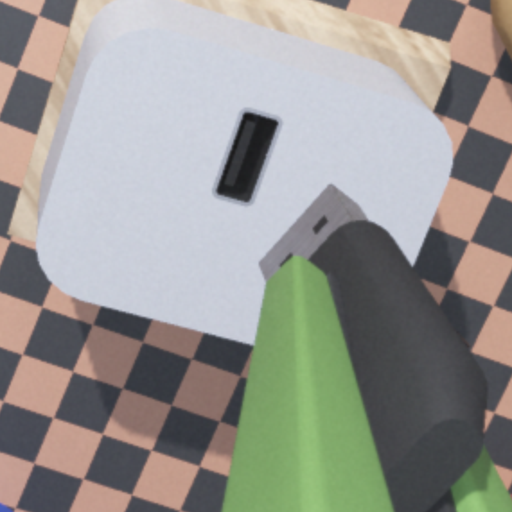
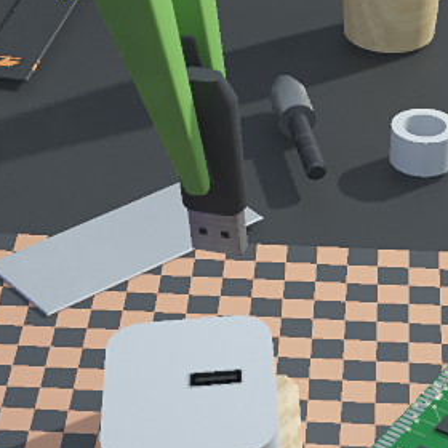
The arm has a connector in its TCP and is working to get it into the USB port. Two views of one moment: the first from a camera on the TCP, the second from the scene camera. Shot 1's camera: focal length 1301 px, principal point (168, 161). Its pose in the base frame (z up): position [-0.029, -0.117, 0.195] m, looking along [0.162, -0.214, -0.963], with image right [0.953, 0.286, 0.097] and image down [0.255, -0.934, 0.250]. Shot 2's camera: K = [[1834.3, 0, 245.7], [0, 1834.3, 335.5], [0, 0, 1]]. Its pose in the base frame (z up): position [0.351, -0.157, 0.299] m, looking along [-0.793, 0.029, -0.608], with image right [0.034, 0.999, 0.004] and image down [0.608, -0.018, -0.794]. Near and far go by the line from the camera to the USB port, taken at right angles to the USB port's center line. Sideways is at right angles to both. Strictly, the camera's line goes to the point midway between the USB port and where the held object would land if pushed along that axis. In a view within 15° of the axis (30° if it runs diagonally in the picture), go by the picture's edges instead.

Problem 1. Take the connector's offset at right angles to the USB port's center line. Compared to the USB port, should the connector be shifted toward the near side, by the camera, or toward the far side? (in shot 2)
Toward the far side, 0.7 mm.

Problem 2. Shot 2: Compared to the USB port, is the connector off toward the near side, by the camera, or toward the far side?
Toward the near side, 0.7 mm.

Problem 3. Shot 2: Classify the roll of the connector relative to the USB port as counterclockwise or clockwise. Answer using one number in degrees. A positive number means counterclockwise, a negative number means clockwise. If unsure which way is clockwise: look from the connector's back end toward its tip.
-22

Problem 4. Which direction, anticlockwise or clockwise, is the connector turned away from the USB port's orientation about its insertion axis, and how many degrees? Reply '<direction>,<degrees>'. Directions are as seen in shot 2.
clockwise,22

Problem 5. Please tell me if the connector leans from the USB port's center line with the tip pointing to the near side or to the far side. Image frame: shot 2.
Far side

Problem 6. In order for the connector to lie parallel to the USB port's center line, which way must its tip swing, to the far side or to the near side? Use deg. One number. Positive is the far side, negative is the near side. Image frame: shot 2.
-2

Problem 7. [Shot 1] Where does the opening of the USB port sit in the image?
(246, 157)

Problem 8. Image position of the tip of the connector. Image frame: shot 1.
(308, 234)

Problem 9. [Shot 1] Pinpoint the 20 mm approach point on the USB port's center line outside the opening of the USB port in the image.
(267, 211)

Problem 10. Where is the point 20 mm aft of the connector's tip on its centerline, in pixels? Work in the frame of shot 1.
(351, 317)

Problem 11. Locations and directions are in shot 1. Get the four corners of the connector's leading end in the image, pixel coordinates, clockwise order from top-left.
(329, 181), (360, 205), (287, 285), (256, 263)

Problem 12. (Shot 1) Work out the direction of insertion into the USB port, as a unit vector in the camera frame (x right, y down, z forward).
[-0.07, -0.33, 0.94]

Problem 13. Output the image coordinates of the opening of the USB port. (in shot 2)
(215, 378)

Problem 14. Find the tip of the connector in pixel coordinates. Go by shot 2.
(220, 247)

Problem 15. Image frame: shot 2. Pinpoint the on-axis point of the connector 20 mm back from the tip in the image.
(211, 174)

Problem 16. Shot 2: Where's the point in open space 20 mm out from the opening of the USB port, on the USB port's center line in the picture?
(207, 311)

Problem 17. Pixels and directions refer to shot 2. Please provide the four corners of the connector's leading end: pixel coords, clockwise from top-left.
(199, 237), (248, 245), (241, 257), (191, 249)

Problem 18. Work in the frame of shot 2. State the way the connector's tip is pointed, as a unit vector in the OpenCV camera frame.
[0.08, 0.77, 0.63]

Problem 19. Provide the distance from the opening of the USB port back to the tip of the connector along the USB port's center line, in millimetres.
37.8

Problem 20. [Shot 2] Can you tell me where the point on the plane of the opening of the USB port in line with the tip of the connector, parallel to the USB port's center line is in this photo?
(234, 377)

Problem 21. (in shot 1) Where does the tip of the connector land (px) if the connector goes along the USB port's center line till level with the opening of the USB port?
(260, 127)
